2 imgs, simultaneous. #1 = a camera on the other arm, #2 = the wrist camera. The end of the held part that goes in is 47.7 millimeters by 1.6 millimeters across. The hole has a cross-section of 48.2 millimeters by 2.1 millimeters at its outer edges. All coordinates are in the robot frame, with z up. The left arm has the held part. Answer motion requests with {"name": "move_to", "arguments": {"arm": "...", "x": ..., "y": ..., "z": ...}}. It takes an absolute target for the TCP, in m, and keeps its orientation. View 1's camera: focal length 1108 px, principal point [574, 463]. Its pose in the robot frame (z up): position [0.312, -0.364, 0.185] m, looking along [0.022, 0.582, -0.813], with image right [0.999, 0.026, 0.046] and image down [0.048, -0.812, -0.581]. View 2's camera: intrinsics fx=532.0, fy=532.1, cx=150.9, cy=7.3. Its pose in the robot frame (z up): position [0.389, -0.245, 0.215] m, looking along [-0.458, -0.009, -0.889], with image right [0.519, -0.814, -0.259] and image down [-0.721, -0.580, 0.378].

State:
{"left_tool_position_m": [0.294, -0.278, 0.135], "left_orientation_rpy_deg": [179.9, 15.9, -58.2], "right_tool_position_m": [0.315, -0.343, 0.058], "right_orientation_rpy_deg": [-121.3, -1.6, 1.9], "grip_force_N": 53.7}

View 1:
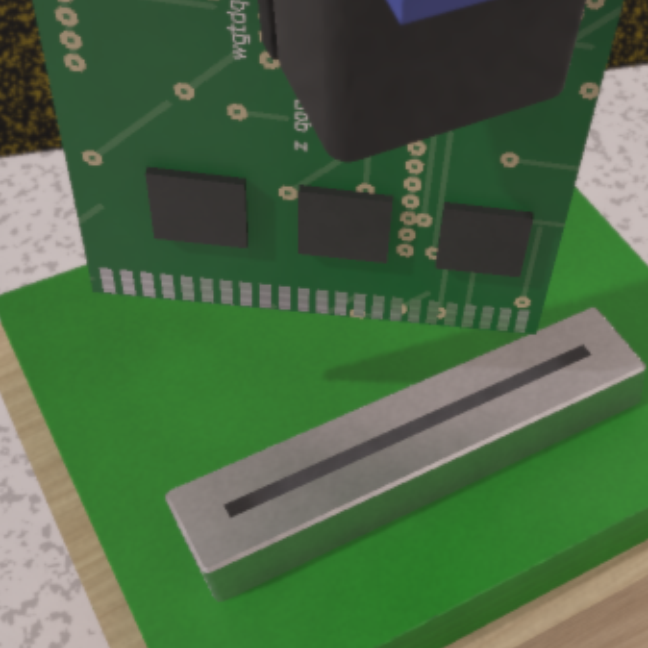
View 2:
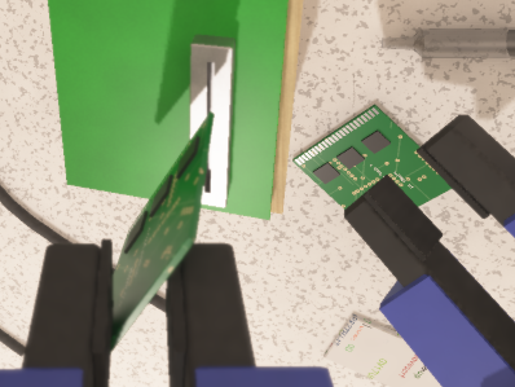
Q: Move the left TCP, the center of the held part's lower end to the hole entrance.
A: {"name": "move_to", "arguments": {"arm": "left", "x": 0.304, "y": -0.282, "z": 0.120}}

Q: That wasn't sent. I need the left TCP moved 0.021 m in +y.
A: {"name": "move_to", "arguments": {"arm": "left", "x": 0.294, "y": -0.257, "z": 0.135}}
